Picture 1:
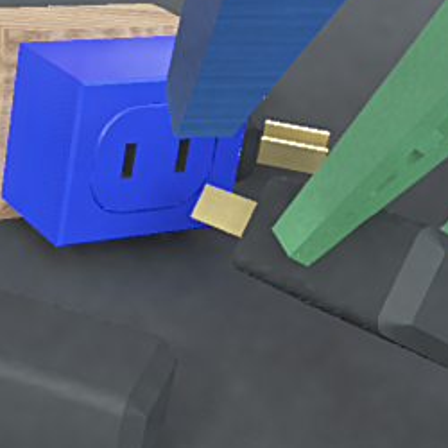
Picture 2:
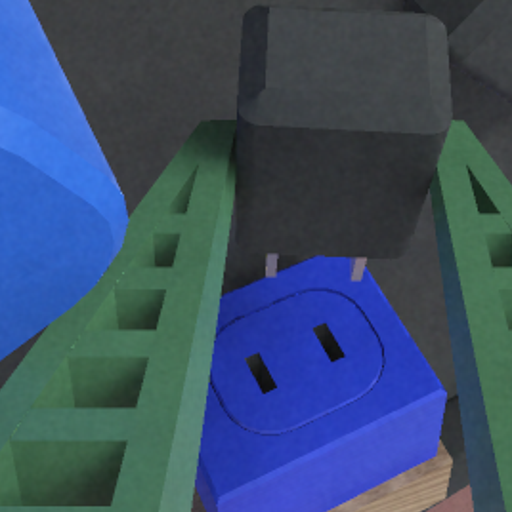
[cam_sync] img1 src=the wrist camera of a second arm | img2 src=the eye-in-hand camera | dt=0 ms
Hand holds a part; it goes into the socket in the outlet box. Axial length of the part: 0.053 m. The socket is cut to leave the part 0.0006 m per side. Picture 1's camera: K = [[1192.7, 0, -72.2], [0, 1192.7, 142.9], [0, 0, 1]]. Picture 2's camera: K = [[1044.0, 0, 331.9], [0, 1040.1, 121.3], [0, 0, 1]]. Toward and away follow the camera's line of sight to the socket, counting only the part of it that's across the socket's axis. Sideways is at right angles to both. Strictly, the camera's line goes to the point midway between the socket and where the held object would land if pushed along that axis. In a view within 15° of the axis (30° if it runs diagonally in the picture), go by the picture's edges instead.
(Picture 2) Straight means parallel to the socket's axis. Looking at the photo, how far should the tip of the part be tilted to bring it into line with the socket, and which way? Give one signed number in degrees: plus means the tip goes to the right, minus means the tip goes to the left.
4°
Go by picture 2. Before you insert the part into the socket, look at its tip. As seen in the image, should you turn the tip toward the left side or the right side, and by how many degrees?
The right side, 4 degrees
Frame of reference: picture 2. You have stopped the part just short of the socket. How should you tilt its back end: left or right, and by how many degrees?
Left, 4°
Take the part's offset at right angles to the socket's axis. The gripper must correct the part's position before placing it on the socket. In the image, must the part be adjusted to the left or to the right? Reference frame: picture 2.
To the left
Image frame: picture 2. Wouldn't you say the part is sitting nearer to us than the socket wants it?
No
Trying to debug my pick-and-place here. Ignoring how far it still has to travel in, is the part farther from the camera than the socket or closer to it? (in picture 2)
Farther
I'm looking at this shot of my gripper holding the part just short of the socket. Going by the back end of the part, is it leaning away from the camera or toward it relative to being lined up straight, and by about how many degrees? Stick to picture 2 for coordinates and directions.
Toward the camera, 9°
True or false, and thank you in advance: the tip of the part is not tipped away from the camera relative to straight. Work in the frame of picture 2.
False
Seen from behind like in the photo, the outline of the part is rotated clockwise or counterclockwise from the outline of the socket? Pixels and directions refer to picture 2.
clockwise
